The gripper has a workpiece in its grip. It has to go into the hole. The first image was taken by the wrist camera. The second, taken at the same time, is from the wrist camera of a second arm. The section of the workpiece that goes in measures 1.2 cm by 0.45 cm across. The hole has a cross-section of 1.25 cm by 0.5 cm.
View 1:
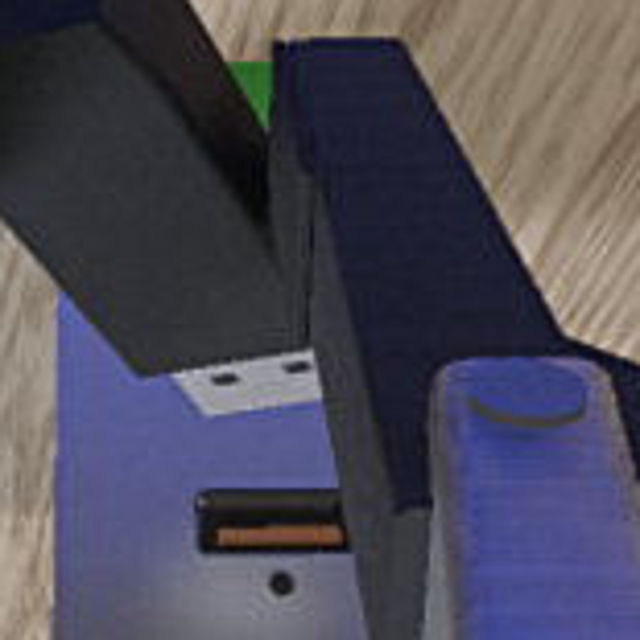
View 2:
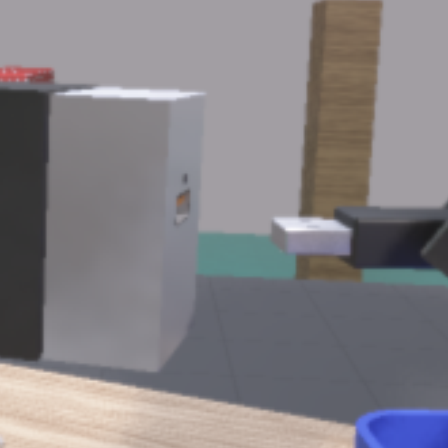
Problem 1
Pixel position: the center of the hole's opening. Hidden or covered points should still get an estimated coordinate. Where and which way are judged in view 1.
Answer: [278, 521]
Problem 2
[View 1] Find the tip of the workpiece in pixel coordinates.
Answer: [283, 377]
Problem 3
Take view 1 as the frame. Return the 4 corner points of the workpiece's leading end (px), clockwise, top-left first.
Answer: [204, 362], [361, 336], [365, 392], [205, 417]
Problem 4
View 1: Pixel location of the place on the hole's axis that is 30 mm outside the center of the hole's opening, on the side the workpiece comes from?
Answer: [291, 349]
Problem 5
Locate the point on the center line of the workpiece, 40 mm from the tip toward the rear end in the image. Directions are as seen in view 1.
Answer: [80, 94]
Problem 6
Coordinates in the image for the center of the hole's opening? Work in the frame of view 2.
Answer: [183, 206]
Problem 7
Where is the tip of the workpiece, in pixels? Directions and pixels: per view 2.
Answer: [277, 235]
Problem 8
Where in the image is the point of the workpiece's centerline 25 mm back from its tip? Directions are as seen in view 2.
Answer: [412, 237]
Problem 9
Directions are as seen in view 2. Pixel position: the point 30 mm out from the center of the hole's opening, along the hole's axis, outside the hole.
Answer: [348, 219]
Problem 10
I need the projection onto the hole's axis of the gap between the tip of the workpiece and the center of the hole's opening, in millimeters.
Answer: 18 mm
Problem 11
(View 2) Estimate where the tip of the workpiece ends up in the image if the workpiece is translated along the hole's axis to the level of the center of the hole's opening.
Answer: [182, 228]
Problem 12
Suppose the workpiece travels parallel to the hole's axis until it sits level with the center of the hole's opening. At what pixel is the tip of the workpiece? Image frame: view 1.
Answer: [276, 475]
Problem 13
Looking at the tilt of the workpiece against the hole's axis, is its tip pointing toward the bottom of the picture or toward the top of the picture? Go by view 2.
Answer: Down
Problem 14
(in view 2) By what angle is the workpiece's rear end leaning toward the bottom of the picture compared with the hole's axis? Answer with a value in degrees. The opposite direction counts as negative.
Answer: -3.6
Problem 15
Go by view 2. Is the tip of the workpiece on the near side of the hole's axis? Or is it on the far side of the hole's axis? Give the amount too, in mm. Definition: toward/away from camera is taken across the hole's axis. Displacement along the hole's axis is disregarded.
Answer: Far side, 1 mm
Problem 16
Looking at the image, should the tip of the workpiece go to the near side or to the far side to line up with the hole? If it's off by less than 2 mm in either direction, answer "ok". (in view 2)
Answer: ok
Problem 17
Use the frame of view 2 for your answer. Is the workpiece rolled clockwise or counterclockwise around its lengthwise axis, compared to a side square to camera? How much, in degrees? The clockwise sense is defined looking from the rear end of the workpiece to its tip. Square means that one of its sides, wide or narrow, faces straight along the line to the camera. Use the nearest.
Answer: Counterclockwise, 10.0°
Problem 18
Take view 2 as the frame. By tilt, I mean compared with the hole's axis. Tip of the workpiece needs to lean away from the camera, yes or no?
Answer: Yes
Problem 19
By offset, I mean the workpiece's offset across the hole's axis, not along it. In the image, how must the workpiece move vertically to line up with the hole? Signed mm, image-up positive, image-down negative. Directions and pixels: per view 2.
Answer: +4 mm
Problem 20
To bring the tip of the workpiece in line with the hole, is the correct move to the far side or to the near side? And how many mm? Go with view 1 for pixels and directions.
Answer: Near side, 4 mm
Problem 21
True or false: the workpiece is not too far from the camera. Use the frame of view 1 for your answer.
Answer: False
